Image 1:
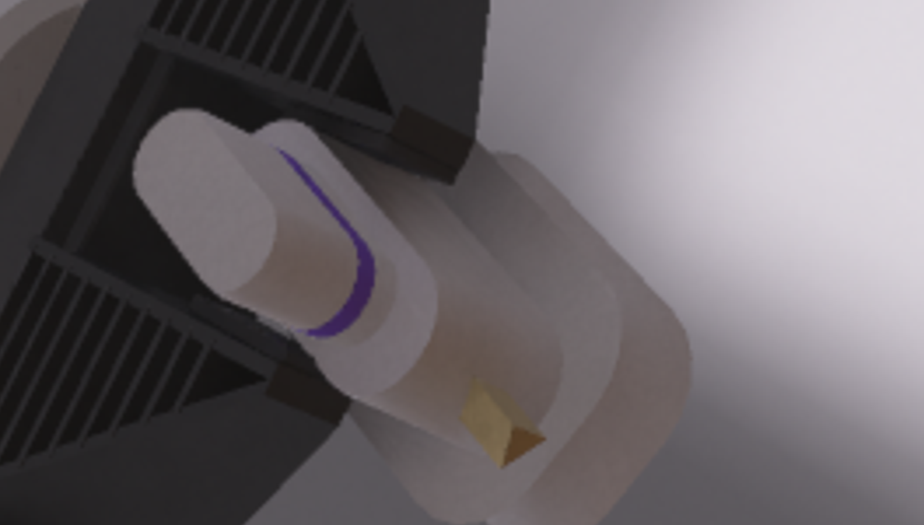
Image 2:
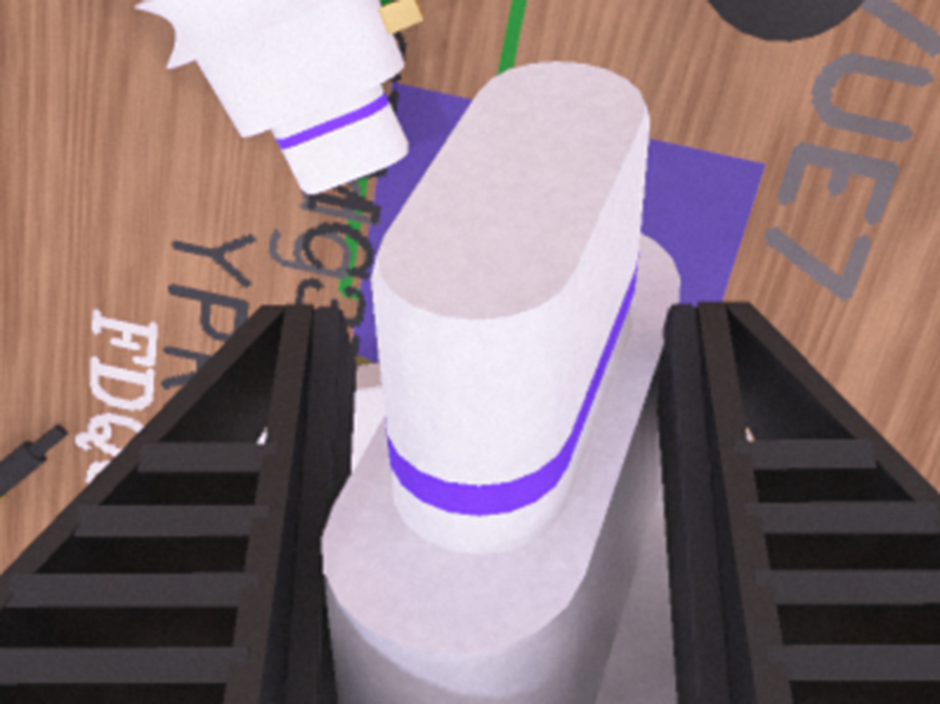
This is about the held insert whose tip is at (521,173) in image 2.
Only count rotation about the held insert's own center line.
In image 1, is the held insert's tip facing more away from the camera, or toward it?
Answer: toward

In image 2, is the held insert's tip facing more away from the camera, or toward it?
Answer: toward

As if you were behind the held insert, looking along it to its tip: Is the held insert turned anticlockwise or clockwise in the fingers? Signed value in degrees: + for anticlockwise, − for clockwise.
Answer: 19

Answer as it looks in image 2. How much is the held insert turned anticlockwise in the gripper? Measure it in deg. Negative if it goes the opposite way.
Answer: -19

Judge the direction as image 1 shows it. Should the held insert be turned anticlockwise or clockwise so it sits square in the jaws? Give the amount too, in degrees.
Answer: anticlockwise, 19 degrees

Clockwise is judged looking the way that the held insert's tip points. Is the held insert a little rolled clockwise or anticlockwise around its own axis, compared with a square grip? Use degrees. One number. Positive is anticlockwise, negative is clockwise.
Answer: 19
